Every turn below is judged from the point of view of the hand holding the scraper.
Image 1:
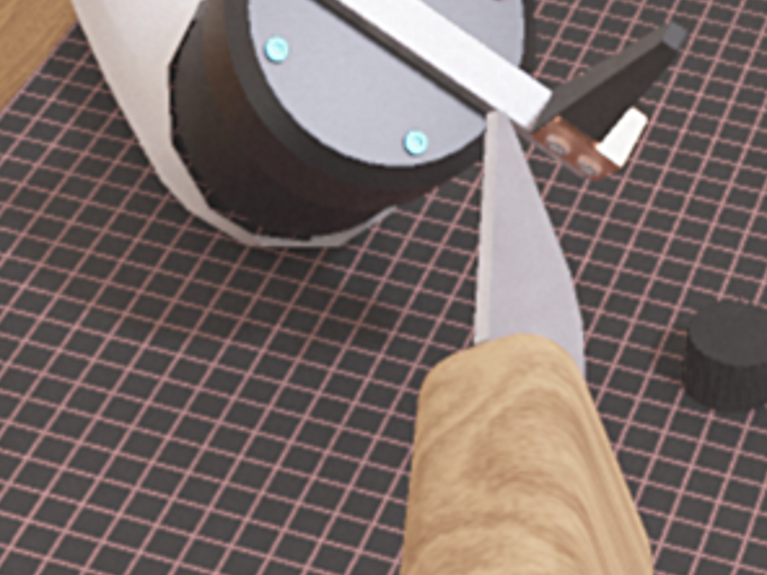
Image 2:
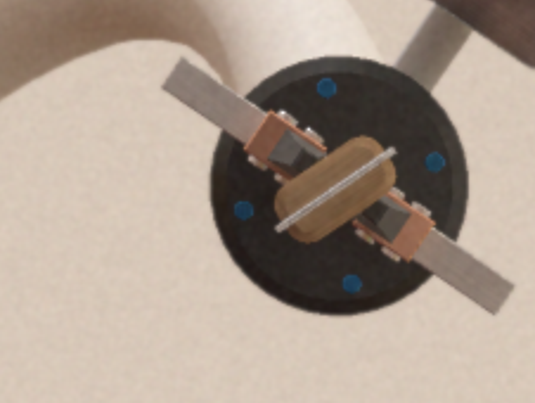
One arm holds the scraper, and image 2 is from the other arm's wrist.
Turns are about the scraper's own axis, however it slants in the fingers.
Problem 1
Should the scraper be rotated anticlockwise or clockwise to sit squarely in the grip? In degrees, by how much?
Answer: 21° clockwise
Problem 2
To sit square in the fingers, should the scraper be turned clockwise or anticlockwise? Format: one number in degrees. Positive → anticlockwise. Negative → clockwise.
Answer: -21
